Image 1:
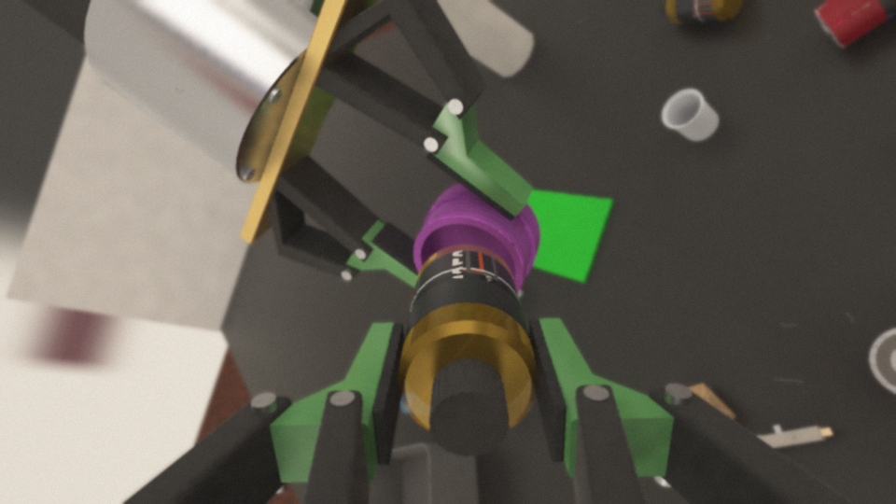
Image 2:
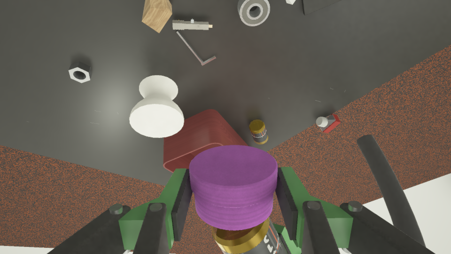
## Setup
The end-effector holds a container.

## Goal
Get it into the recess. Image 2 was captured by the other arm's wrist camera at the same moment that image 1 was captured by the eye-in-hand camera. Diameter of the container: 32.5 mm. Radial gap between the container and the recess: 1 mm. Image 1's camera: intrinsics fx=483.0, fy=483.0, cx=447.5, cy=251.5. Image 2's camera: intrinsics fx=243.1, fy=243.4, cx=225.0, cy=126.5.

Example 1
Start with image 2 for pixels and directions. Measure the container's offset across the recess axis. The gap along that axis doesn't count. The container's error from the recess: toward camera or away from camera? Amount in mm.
Away from camera, 2.5 mm.

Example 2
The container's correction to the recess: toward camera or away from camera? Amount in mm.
Toward camera, 2.5 mm.

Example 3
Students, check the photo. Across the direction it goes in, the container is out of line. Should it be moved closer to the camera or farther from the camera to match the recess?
Closer

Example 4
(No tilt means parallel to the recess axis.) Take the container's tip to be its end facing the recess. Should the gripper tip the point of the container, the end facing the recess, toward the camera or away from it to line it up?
Away from it

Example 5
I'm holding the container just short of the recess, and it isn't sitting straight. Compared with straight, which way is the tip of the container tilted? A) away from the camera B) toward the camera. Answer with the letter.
B

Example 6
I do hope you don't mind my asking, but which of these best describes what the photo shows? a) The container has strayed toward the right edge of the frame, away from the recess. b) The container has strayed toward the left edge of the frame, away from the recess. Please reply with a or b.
a

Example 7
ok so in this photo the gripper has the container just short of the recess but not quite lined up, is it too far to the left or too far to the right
too far to the right

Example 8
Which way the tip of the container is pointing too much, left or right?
It points too much to the left.

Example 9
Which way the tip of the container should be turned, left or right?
It should be turned to the right.

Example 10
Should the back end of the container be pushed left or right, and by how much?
Left, 23°
